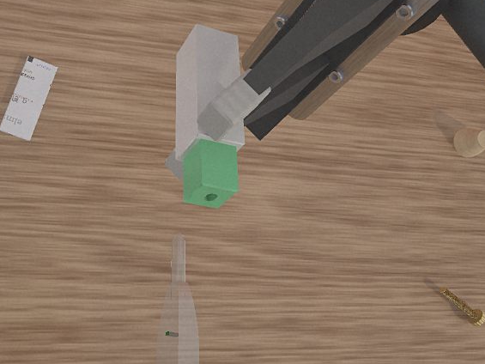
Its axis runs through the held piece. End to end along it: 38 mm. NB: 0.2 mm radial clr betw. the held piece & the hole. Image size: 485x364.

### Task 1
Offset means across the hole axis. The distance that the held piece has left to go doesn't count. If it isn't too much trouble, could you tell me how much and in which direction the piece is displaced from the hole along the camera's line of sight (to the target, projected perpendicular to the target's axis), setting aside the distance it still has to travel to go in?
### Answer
4 mm toward the camera

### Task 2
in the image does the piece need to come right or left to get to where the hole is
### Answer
right

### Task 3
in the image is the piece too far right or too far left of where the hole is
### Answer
too far left
